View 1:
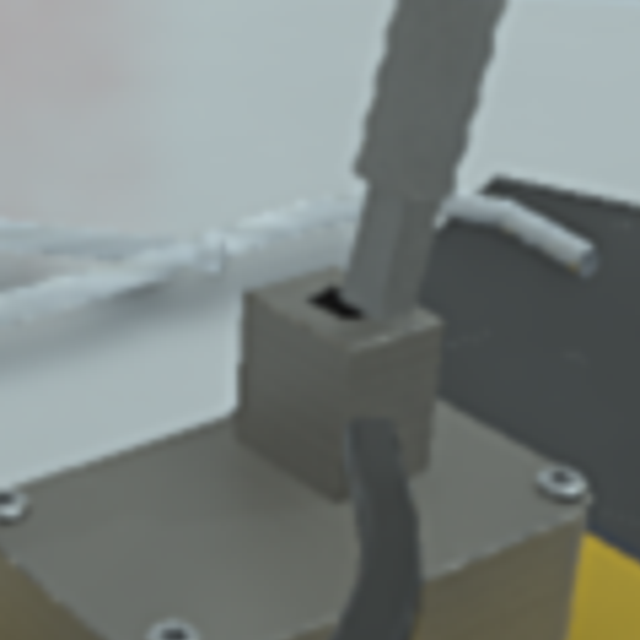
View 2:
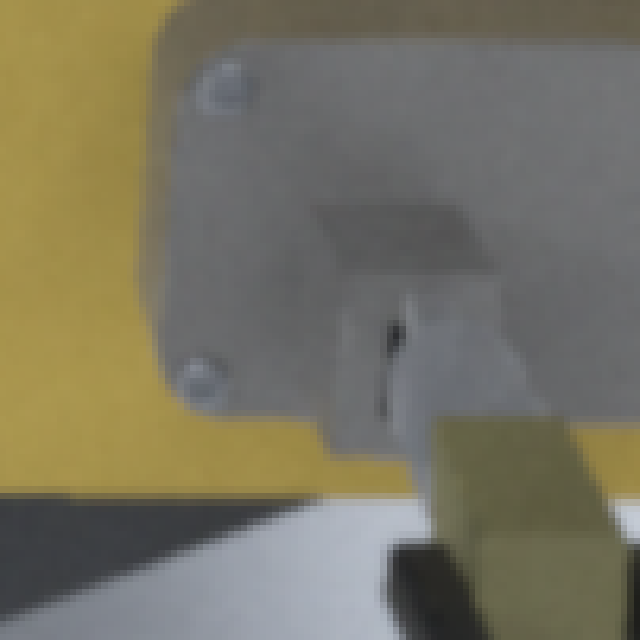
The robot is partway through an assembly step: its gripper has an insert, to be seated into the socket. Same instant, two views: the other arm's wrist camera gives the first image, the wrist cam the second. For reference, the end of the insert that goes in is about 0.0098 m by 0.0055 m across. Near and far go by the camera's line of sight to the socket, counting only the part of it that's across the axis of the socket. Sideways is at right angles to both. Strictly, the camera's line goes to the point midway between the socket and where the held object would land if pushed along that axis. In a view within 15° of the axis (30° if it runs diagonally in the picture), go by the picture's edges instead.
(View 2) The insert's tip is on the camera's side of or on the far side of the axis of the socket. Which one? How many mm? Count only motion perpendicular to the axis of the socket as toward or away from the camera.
camera's side, 4.9 mm
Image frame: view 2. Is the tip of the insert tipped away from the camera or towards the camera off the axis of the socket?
away
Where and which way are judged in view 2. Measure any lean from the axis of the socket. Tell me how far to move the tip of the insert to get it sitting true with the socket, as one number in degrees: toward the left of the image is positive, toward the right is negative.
2°
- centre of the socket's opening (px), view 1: (341, 304)
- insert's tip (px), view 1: (371, 305)
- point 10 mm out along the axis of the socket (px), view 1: (347, 236)
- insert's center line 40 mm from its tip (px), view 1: (445, 19)
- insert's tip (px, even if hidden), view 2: (429, 330)
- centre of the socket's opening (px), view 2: (416, 371)
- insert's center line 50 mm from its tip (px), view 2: (501, 500)
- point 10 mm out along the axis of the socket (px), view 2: (436, 411)
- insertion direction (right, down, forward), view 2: [0.03, -0.41, 0.91]
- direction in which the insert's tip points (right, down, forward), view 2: [0.13, -0.31, 0.94]
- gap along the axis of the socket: 2.2 mm
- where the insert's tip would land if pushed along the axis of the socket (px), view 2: (425, 322)
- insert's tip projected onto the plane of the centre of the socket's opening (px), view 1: (369, 320)
